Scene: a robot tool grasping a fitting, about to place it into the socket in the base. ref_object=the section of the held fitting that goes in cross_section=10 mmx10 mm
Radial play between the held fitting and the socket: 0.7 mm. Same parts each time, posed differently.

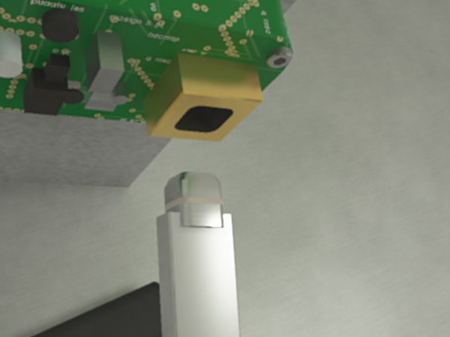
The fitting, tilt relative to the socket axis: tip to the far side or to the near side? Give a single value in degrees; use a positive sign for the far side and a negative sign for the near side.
-8
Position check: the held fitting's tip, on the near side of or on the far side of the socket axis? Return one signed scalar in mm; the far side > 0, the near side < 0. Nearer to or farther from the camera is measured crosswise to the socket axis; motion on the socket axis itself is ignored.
-4.1
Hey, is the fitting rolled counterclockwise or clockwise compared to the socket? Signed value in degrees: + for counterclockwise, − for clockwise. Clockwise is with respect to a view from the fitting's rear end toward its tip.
-1
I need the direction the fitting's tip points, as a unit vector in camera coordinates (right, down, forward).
[-0.05, -0.98, 0.18]
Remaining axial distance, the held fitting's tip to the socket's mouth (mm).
15.1 mm

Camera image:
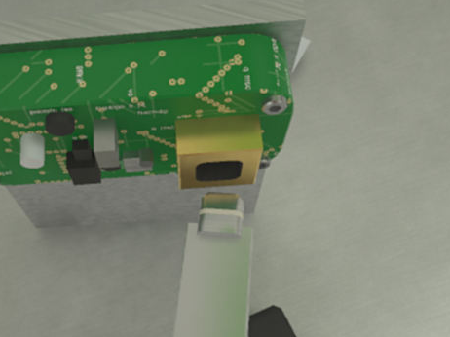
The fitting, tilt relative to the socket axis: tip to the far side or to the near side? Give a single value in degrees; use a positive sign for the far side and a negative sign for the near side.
14
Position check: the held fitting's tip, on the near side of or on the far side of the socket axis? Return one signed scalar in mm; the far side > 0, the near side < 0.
-1.4
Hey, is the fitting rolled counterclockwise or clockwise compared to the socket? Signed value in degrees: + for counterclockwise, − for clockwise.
2
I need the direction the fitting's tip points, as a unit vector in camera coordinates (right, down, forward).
[0.13, -0.83, 0.54]
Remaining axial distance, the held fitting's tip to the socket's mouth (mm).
9.0 mm
